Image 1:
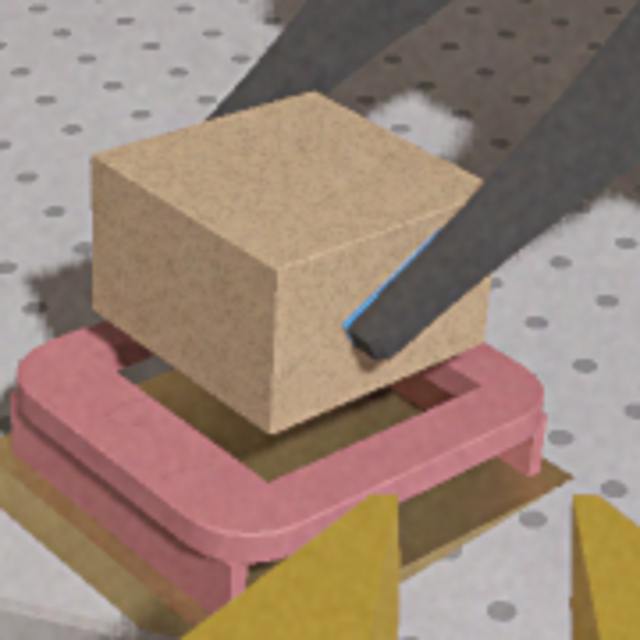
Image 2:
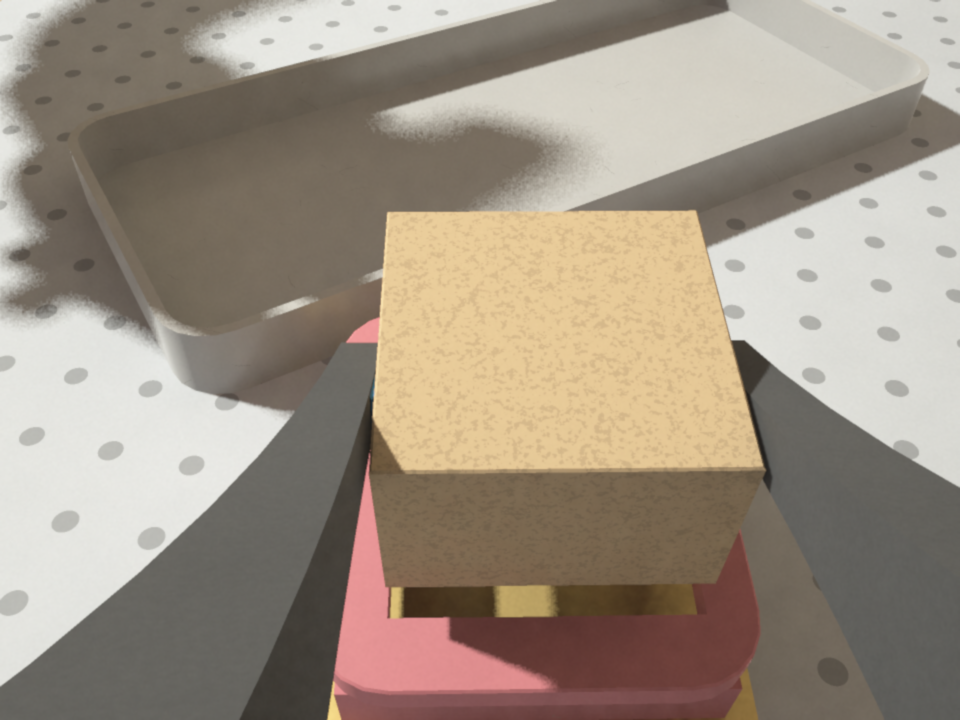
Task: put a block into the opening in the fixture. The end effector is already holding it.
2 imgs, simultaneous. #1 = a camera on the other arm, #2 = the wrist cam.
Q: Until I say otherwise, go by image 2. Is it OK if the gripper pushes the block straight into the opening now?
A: Yes. It's lined up and straight, so push it straight in.
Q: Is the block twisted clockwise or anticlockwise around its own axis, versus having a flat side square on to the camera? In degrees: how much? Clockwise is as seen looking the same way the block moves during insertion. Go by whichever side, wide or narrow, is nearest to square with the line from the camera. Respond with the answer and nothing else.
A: 9° anticlockwise
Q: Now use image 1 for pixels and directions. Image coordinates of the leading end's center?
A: [289, 327]
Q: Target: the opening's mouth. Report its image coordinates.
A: [288, 370]
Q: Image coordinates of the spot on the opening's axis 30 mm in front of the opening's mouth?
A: [295, 217]
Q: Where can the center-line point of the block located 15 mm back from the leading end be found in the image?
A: [293, 251]
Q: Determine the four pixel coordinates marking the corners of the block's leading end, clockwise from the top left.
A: [93, 311], [306, 237], [484, 343], [270, 436]
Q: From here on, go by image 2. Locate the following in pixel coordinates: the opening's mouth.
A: [537, 480]
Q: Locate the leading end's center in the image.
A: [540, 450]
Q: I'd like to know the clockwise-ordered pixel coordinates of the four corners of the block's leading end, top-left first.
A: [398, 340], [665, 339], [715, 584], [385, 588]
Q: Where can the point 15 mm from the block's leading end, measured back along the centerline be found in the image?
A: [546, 392]
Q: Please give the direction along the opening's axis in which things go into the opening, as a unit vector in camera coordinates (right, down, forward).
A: [-0.01, 0.65, 0.76]
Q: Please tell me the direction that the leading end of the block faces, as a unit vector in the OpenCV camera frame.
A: [-0.01, 0.65, 0.76]
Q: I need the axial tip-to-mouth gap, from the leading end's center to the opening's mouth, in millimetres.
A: 9
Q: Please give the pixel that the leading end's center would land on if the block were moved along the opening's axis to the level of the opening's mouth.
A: [537, 479]
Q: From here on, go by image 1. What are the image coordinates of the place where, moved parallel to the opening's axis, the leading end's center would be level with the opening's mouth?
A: [287, 370]
